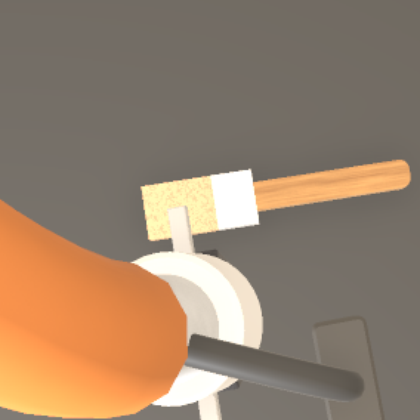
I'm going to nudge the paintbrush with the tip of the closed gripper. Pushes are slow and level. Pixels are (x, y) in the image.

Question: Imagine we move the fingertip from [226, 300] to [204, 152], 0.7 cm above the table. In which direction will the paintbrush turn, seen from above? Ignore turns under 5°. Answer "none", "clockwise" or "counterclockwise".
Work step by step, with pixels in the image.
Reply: In the image, it goes mostly up.
The center of mass is at [259, 196].
The push's line passes left of the center of mass.
Pushing up, left of the center of mass, turns it clockwise.
Answer: clockwise
